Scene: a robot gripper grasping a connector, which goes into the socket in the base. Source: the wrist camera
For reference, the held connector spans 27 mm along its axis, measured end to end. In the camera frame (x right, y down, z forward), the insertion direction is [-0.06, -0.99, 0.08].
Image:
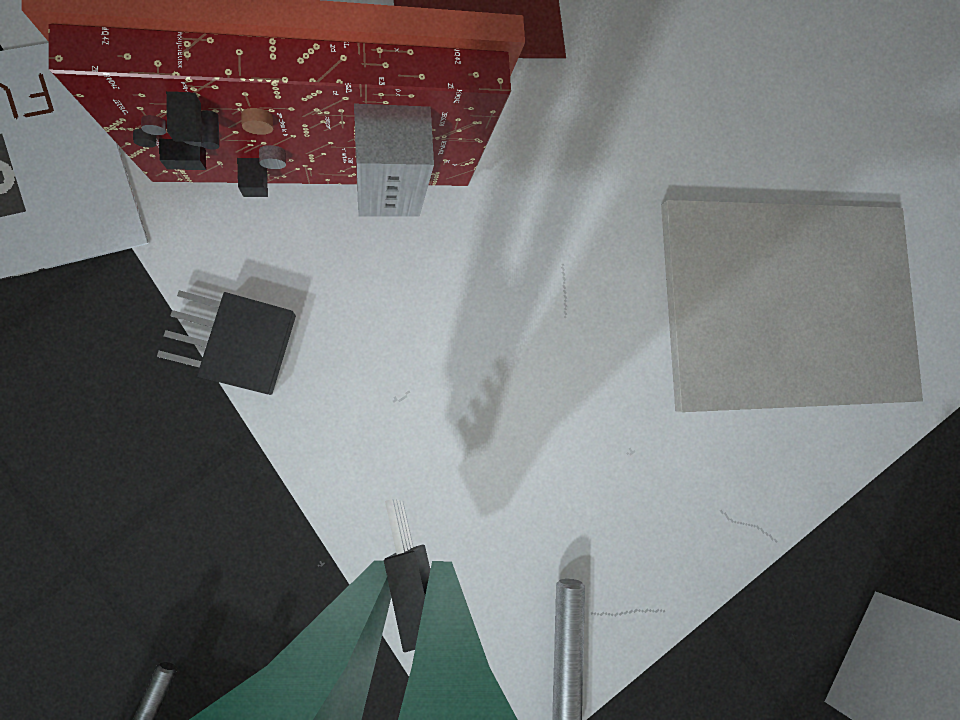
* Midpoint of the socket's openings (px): (392, 193)
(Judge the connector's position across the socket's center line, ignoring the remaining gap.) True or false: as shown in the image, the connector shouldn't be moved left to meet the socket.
True
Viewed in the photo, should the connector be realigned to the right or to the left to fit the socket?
Right
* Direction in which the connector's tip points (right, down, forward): [-0.26, -0.94, 0.24]
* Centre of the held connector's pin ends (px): (394, 500)
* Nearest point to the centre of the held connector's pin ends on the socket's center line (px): (408, 504)
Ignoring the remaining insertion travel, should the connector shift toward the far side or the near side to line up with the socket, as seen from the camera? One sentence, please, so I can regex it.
It should shift toward the near side.
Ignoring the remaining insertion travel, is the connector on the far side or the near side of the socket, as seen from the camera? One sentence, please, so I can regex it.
It is on the far side.
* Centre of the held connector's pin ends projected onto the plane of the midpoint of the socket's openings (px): (379, 203)
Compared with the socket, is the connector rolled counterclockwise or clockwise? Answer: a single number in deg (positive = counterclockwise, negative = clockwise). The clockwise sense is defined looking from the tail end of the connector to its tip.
+9
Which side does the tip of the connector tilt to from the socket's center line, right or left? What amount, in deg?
10° left
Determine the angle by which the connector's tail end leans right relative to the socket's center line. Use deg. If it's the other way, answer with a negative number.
+10
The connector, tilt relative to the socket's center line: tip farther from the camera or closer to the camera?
Farther
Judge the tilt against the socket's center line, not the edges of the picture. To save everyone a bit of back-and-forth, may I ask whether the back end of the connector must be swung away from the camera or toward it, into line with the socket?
Away
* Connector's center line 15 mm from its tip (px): (410, 573)
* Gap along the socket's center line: 64 mm
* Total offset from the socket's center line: 7 mm
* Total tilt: 15°
